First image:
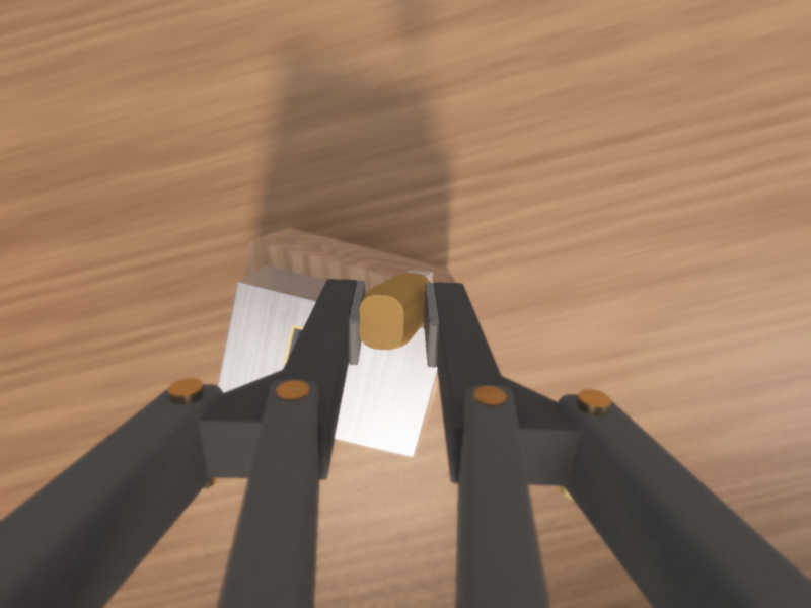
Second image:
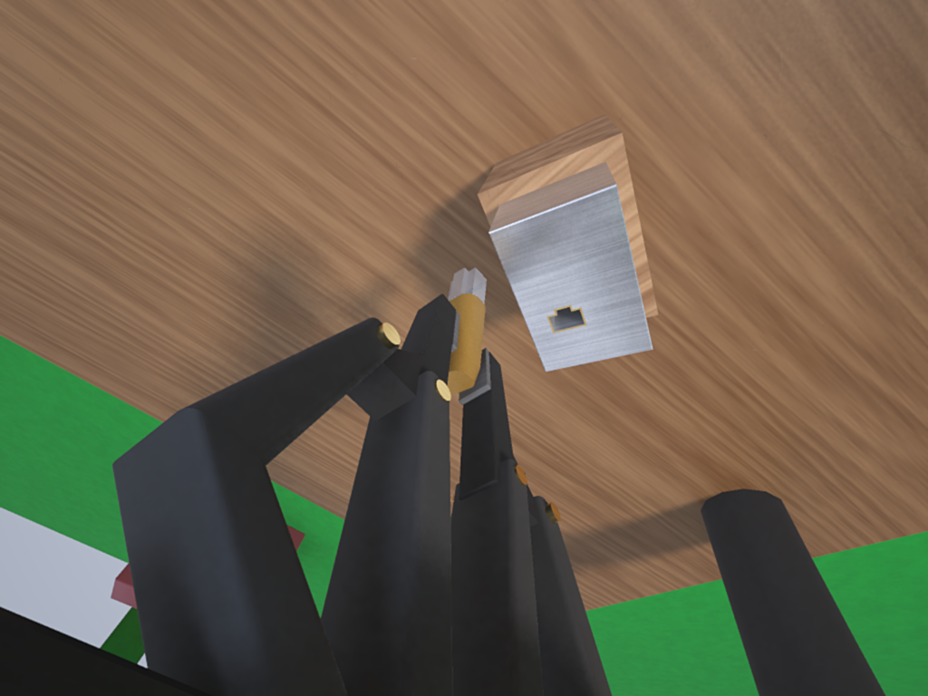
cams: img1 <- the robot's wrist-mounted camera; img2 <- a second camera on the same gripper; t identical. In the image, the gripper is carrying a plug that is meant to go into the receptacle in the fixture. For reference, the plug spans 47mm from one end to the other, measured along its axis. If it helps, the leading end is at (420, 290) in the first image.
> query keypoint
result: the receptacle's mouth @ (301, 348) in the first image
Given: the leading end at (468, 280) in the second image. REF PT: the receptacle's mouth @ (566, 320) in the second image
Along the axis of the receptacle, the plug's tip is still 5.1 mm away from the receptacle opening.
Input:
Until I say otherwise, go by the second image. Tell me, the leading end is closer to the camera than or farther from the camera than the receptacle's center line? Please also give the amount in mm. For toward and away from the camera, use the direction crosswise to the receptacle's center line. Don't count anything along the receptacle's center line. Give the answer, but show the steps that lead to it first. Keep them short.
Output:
The second image: leading end at (468, 280), receptacle at (566, 320)
The first image: leading end at (420, 290), receptacle at (301, 348)
Let g be the gap along the axis, d the offset away from the second image's camera, and s the offset to the right in the second image
s ≈ -39.2 mm
In the second image it looks -17.0 mm out along the axis: 0.53 g + 0.82 d + 0.2 s = -17.0
In the first image it looks 21.1 mm across the axis (right is positive): -0.98 d - 0.17 s = 21.1
Solving: g = 5.5 mm, d = -14.7 mm
So: closer, 14.7 mm

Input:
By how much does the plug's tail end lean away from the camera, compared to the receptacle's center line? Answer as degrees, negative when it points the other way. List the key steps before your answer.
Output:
Leading end at (468, 280)
30 mm back along its center line: (460, 338)
If it were straight, that would be at (451, 323)
The difference has a component of 15.3 px farther from the camera
At about 2.6 px/mm, that's 15.3 / 2.6 = 5.9 mm
Its tail end leans asin(5.9 / 30) = 11° that way, so its leading end points closer to the camera
So: 11

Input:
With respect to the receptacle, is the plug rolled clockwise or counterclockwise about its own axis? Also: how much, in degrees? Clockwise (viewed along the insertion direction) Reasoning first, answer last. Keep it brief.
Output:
Across its leading end, its midline runs from (456, 287) to (481, 273)
Matched to the receptacle, that would run from (455, 284) to (483, 275)
So it's rolled about 13° counterclockwise
So: counterclockwise, 13°

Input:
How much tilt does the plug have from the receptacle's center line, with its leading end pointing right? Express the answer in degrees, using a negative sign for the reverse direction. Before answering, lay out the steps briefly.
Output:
Leading end at (468, 280)
30 mm back along its center line: (460, 338)
If it were straight, that would be at (451, 323)
The difference has a component of 9.5 px right
At about 3.13 px/mm, that's 9.5 / 3.13 = 3.0 mm
Its tail end leans asin(3.0 / 30) = 6° that way, so its leading end points left
So: -6

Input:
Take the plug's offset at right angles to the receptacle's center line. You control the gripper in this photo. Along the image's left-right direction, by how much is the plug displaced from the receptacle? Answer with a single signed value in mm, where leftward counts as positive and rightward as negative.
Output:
+39.2 mm

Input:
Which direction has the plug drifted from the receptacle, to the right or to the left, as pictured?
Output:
It has drifted to the left.
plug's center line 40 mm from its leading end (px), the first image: (389, 315)
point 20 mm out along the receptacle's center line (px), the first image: (287, 371)
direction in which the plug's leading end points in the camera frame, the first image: [0.20, -0.16, 0.97]
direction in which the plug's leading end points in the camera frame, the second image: [0.10, -0.75, 0.66]
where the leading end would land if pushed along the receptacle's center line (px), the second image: (471, 274)
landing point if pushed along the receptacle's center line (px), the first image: (420, 287)
